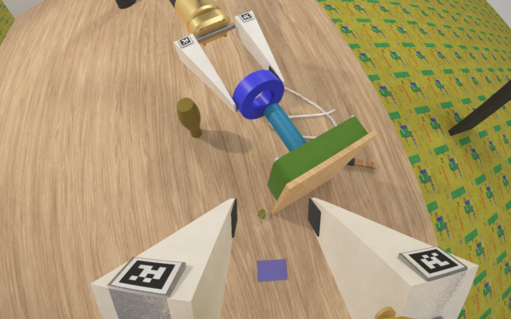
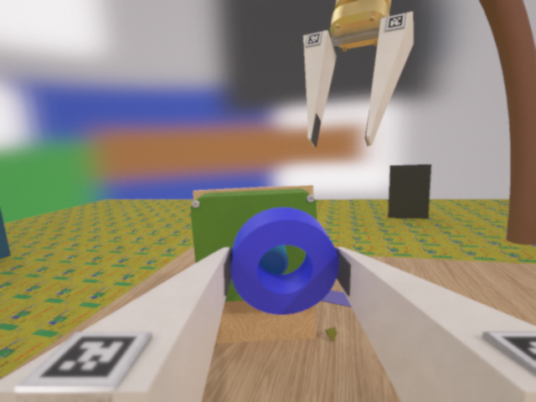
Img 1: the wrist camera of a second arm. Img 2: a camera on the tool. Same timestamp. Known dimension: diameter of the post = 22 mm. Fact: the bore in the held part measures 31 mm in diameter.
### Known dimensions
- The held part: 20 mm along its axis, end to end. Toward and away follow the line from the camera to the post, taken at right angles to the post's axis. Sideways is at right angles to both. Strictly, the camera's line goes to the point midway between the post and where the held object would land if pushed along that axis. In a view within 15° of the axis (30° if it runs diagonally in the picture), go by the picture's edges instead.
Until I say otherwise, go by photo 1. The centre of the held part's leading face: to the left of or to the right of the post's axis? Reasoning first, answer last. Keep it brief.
Leading end at (263, 100), post at (270, 108)
Gap along the axis ≈ 7.9 mm
Pushed straight on, it lands at (267, 105)
Its miss has a component of 1.3 px to the left
Scale that way ≈ 0.85 px/mm
Offset = 1.3 / 0.85 = 1.5 mm
Answer: Left
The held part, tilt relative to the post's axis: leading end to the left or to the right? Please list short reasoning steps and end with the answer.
Leading end at (263, 100)
10 mm back along its center line: (258, 95)
If it were straight, that would be at (259, 94)
The difference has a component of 0.7 px to the left
At about 0.85 px/mm, that's 0.7 / 0.85 = 0.8 mm
Its rear end leans asin(0.8 / 10) = 5° that way, so its leading end points to the right
Answer: Right
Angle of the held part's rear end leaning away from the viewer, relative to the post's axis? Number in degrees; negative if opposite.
6
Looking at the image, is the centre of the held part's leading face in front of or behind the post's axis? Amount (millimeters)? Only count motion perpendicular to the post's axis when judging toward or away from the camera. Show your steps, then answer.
Photo 1: leading end at (263, 100), post at (270, 108)
Photo 2: leading end at (281, 253), post at (272, 264)
Let g be the gap along the axis, d the offset away from photo 1's camera, and s the offset to the right in photo 1
s ≈ -1.5 mm
In photo 1 it looks 12.1 mm out along the axis: 0.91 g - 0.42 d = 12.1
In photo 2 it looks -6.2 mm out along the axis: 0.39 g + 0.83 d - 0.39 s = -6.2
Solving: g = 7.8 mm, d = -11.9 mm
Answer: 11.9 mm in front
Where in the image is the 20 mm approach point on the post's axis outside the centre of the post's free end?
(261, 96)
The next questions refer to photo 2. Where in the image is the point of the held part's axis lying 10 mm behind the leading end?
(283, 261)
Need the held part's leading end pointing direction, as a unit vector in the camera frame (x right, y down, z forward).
[-0.05, -0.31, 0.95]
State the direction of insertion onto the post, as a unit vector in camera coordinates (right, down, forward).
[-0.01, -0.18, 0.98]
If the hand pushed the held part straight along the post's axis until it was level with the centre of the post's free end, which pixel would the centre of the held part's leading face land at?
(280, 248)
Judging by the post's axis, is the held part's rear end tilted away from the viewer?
Yes
